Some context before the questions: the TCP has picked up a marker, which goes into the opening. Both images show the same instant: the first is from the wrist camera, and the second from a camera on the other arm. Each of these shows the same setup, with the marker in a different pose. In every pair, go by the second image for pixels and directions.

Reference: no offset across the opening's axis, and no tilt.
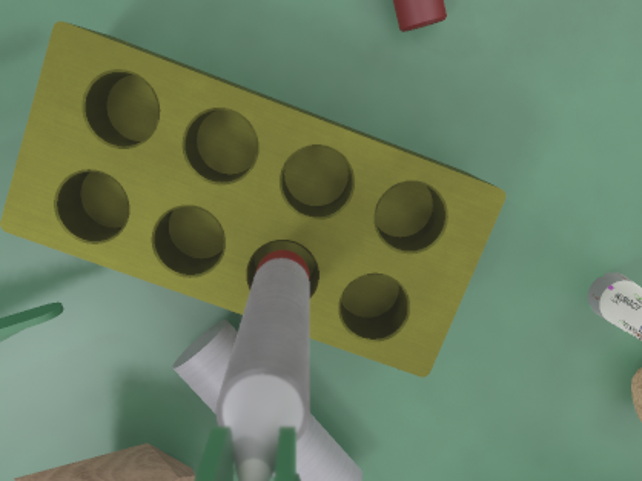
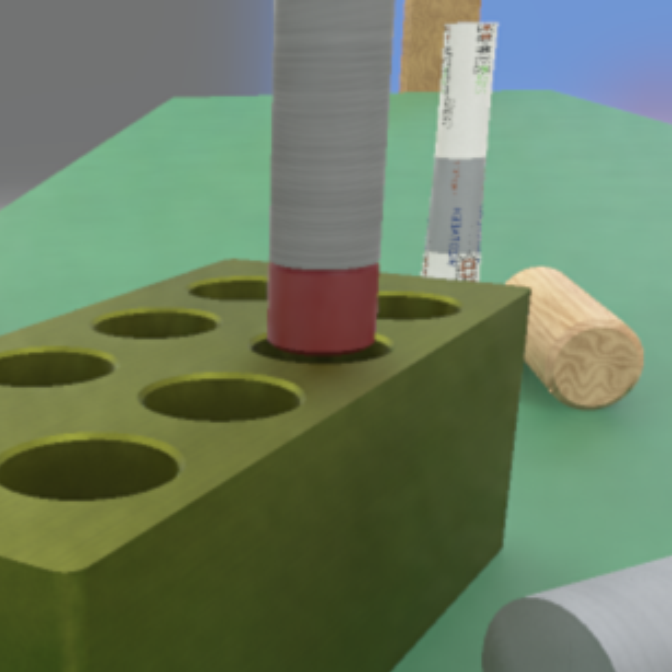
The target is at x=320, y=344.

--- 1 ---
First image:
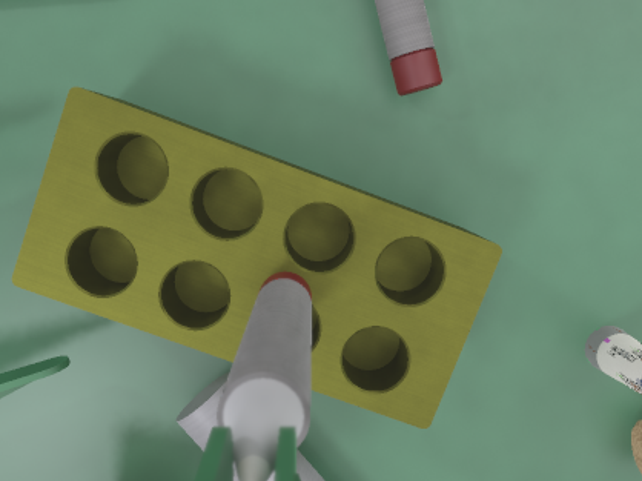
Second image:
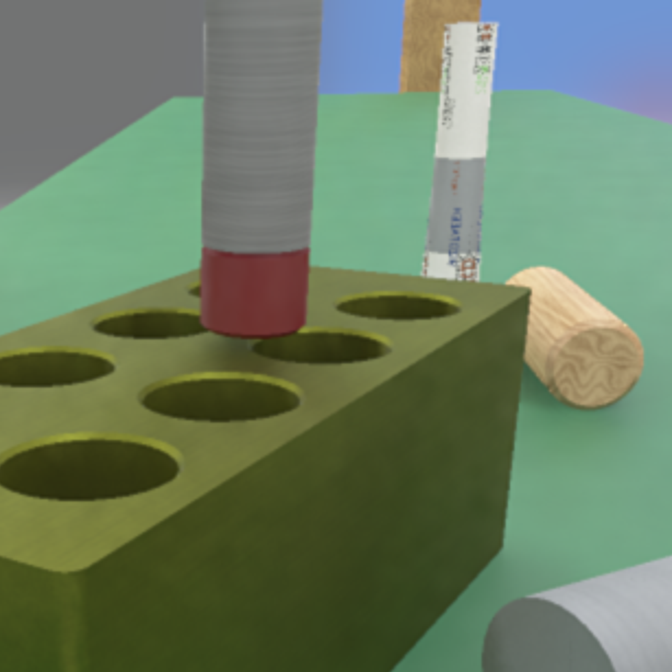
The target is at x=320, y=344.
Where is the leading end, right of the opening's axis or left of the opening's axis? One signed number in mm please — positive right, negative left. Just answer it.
-11.2
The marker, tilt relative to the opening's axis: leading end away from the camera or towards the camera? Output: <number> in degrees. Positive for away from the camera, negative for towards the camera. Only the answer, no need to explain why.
1
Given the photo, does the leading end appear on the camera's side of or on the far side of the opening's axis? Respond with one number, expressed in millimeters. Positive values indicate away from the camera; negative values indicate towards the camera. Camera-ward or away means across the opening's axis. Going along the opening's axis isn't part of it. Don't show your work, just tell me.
1.3
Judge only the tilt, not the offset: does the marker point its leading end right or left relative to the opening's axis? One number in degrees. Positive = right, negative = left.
-1

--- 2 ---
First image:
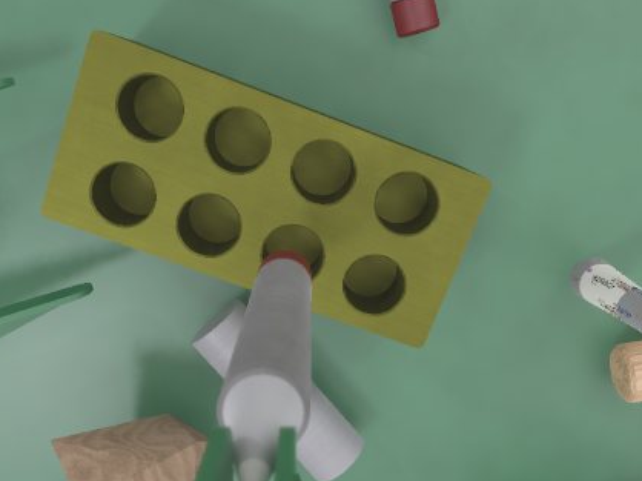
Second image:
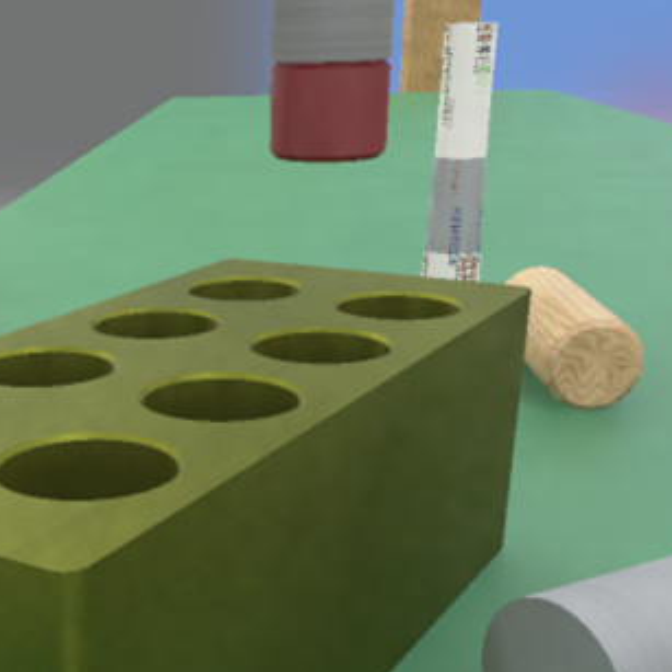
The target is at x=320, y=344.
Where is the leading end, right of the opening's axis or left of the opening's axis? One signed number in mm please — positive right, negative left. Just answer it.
-0.1
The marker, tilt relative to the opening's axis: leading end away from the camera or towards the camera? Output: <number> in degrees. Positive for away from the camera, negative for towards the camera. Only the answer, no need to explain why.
0
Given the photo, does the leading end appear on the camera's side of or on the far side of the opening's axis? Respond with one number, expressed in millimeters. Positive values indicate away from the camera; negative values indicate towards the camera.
-1.9
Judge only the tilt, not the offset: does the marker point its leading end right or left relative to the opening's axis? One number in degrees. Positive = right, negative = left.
0

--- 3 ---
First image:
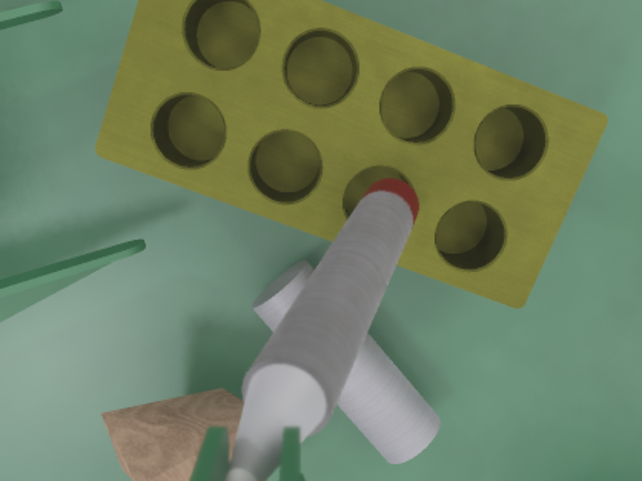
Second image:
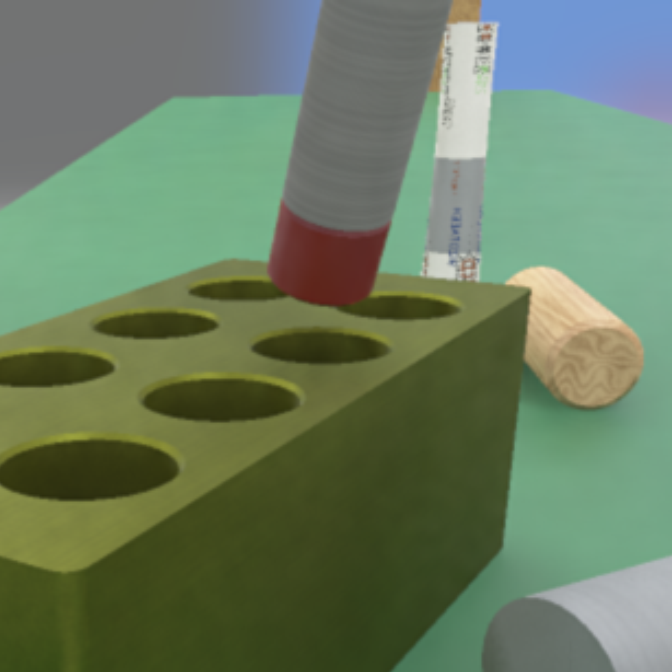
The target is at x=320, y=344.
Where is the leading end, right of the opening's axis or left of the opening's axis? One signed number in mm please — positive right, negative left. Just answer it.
-0.7
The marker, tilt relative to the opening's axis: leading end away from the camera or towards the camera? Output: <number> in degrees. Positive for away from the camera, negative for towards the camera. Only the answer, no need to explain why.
17
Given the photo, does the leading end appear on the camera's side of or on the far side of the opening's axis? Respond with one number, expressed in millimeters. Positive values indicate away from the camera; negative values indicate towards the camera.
2.9
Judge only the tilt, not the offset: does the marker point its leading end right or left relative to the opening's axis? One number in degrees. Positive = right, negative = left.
-10

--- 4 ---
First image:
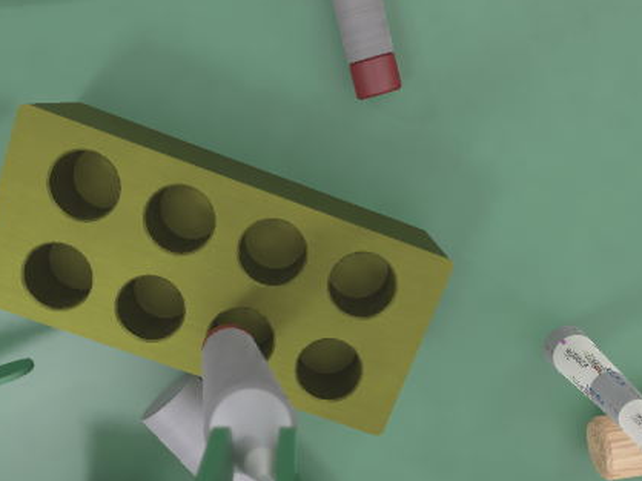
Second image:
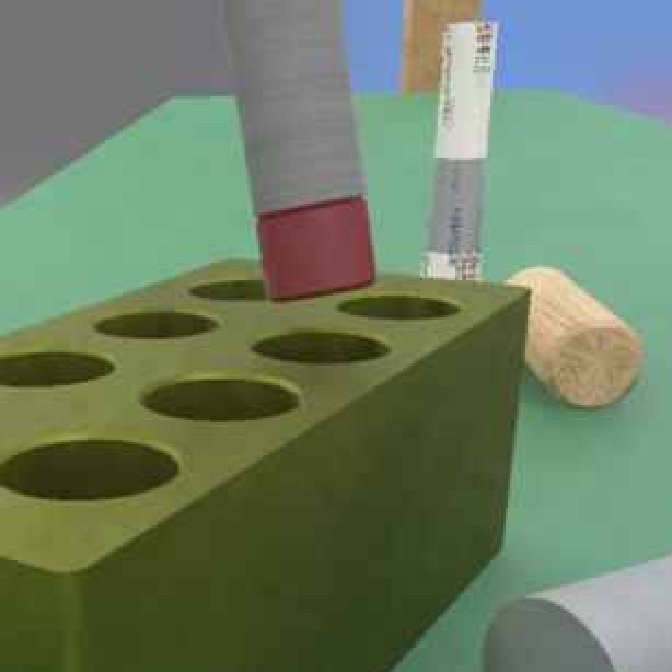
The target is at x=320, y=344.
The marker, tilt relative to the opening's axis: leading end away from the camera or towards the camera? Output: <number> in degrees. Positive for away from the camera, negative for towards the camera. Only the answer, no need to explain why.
-10
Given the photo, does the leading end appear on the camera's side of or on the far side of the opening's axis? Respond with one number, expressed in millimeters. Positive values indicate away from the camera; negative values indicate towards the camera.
-3.2
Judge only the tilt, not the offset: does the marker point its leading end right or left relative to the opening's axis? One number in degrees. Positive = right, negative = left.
11

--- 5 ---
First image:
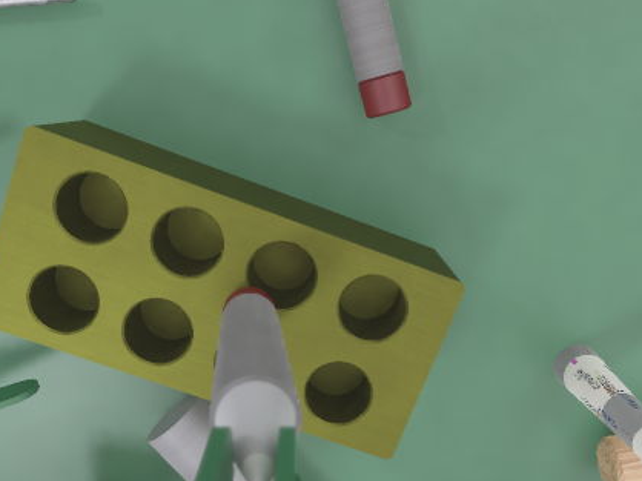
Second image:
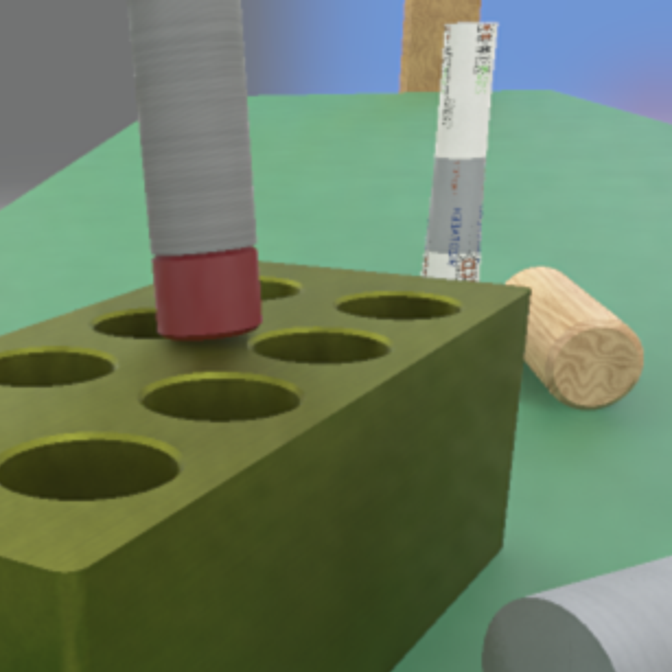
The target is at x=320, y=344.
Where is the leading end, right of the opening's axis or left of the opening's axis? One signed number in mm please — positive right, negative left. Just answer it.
-18.3
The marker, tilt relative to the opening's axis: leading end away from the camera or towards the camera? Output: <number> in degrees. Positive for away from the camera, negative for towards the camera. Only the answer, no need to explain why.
-6
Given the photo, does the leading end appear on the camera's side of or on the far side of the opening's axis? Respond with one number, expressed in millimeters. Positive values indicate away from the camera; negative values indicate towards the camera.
3.0
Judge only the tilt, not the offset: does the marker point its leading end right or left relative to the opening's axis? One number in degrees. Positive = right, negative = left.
5
